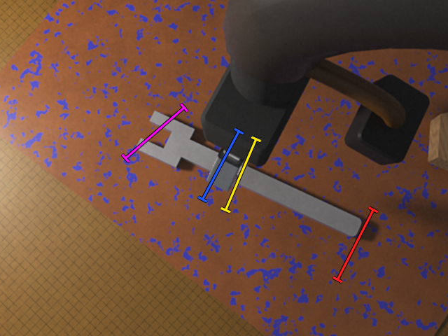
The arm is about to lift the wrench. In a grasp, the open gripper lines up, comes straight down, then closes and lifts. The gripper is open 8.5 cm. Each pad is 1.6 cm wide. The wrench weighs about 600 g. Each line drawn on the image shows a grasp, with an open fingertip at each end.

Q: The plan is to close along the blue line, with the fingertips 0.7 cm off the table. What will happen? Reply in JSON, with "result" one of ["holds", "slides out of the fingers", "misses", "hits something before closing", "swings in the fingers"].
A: {"result": "holds"}
